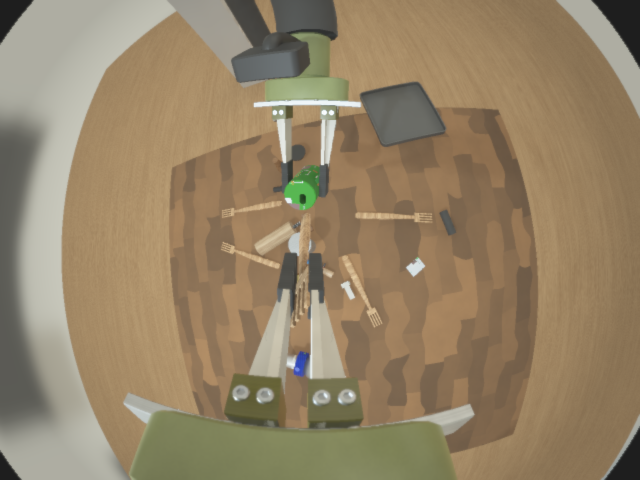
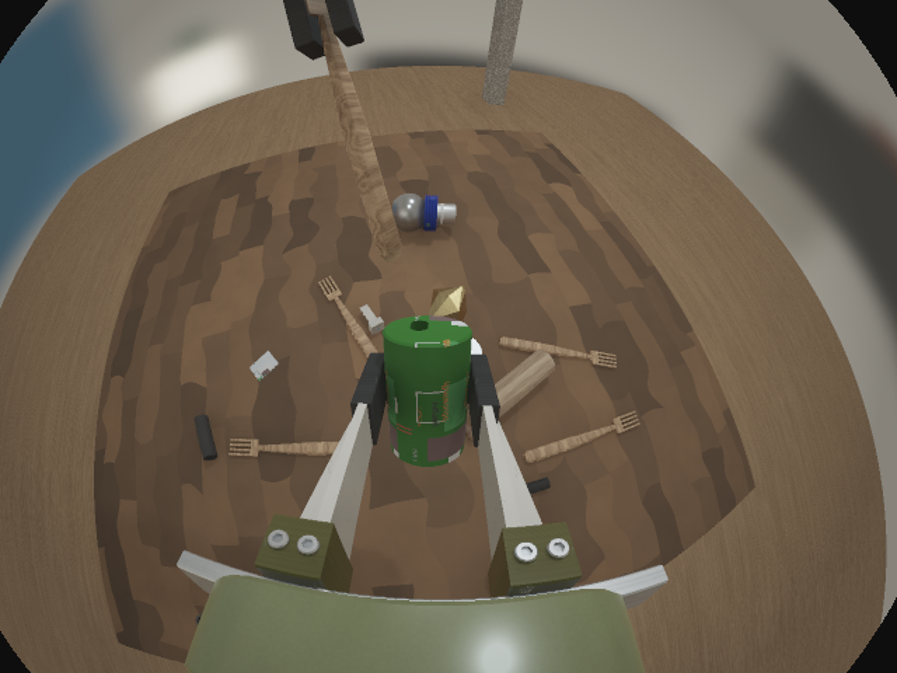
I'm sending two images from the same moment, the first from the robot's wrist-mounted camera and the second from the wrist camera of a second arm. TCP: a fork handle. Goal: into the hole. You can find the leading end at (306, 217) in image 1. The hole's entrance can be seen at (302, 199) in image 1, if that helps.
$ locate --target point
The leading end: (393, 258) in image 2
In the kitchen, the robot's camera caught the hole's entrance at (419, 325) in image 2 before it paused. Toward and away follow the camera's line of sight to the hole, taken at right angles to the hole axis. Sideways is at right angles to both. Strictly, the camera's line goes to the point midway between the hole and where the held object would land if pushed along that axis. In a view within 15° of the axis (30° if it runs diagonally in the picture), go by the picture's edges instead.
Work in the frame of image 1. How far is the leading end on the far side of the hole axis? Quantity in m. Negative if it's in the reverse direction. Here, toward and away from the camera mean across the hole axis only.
0.000
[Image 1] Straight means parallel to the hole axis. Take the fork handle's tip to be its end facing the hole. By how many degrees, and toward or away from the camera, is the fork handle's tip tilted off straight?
16.7 degrees, away from the camera.
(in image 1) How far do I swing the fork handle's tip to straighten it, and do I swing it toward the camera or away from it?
16.7°, toward the camera
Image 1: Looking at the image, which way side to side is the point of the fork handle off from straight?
Left
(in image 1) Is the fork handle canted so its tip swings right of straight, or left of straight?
Left
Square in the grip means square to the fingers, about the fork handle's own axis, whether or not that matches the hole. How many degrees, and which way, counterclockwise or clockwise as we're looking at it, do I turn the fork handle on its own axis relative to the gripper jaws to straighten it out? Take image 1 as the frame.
26.8 degrees counterclockwise
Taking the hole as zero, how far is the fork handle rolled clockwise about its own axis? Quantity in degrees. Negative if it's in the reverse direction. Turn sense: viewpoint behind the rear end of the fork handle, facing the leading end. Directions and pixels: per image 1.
26.8
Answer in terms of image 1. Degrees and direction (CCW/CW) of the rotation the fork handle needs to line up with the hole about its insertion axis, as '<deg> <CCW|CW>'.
26.8 CCW
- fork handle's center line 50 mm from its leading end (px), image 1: (304, 234)
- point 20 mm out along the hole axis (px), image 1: (297, 206)
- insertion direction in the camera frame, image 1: [0.24, -0.59, 0.77]
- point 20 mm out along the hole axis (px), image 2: (419, 283)
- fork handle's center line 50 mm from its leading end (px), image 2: (362, 154)
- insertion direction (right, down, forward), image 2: [-0.02, 0.92, 0.39]
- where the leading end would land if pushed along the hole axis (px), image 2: (394, 320)
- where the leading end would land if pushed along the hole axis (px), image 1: (312, 205)
